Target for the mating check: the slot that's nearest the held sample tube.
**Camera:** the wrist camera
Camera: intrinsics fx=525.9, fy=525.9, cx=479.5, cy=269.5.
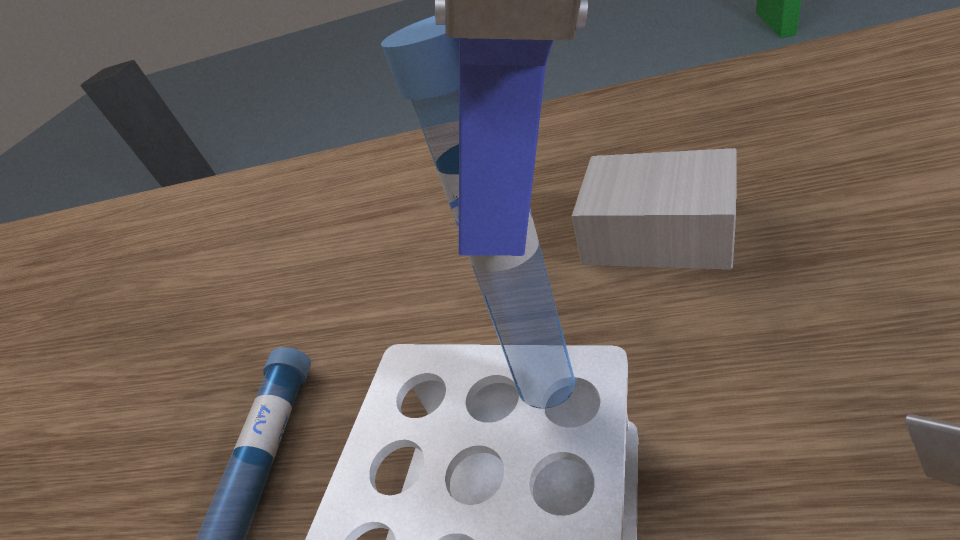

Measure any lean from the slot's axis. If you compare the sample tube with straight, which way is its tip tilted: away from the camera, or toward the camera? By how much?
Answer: Toward the camera, 6 degrees
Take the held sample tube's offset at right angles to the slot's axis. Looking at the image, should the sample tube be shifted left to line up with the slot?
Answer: No
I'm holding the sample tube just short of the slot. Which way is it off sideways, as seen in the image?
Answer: Left.
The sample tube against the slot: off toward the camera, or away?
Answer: away
